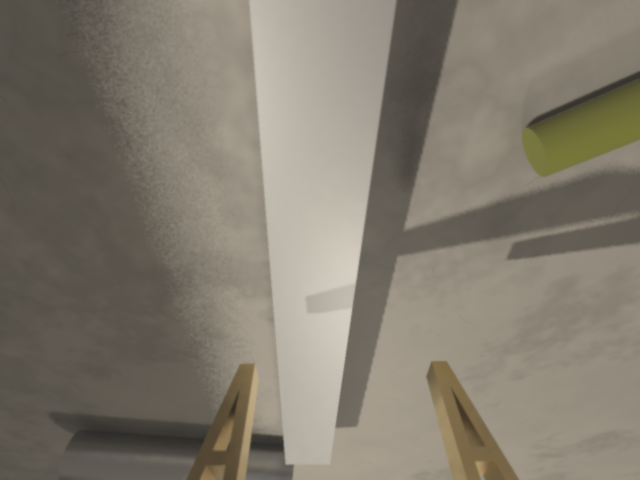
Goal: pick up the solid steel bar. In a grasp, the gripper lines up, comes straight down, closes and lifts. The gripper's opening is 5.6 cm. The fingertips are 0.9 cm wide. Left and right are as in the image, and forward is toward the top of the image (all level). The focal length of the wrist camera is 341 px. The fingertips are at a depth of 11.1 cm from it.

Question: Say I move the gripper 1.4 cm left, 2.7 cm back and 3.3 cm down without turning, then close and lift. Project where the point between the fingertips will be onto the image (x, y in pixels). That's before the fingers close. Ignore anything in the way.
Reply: [305, 335]

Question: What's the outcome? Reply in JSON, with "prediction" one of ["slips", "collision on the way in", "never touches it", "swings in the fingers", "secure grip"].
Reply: {"prediction": "secure grip"}

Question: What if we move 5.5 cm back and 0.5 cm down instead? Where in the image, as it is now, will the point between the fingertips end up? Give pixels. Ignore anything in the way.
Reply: [336, 427]

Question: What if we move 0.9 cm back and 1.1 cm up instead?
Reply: [343, 417]
